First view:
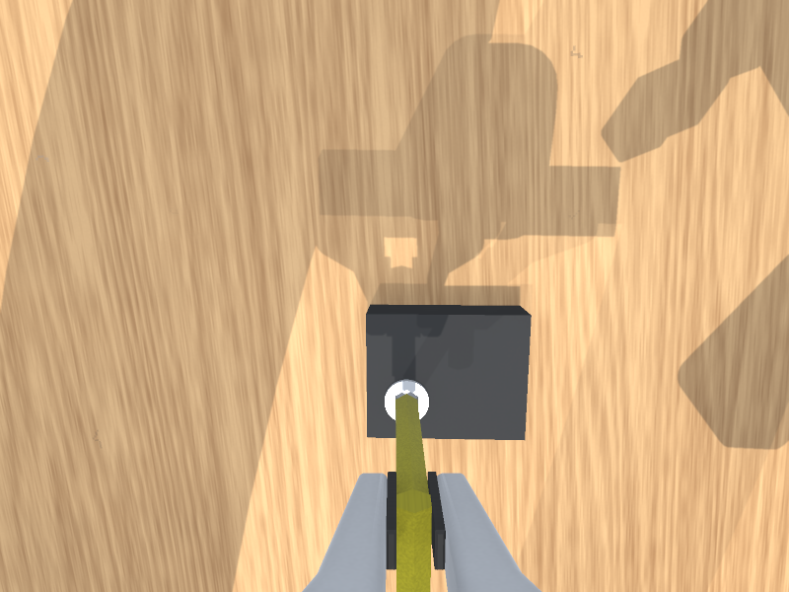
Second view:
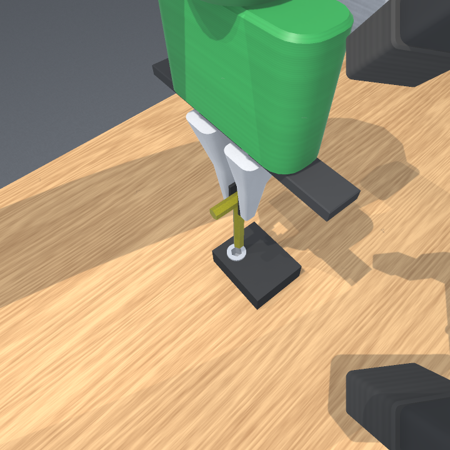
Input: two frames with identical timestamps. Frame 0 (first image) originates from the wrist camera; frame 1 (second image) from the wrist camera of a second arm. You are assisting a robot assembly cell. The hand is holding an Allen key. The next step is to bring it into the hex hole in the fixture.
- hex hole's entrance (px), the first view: (406, 402)
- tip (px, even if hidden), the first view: (406, 404)
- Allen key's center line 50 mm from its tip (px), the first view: (413, 509)
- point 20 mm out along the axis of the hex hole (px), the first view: (405, 431)
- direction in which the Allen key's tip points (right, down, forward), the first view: [0.00, -0.18, 0.98]
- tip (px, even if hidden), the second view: (238, 244)
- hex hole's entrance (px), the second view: (236, 251)
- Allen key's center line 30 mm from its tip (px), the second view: (238, 220)
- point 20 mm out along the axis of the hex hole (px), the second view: (235, 236)
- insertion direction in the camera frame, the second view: [0.05, 0.58, 0.82]
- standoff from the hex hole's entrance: 7.4 mm
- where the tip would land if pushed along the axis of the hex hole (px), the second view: (238, 249)
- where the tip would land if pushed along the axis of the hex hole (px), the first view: (406, 395)
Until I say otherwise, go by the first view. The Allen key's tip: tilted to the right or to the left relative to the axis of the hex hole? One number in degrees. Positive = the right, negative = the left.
-2
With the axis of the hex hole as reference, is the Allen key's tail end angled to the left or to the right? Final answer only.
right
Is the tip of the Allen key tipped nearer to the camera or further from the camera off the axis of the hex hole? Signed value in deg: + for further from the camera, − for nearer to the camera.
0
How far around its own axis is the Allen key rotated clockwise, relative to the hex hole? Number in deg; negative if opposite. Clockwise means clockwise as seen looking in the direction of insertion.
0
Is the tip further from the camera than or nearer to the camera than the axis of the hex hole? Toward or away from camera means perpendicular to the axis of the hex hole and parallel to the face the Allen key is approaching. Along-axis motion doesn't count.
nearer
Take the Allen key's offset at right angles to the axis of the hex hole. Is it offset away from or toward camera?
Toward
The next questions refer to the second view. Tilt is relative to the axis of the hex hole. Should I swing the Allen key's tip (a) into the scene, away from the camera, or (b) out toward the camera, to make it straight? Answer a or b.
b
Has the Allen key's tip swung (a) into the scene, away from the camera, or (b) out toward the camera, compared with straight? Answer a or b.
a
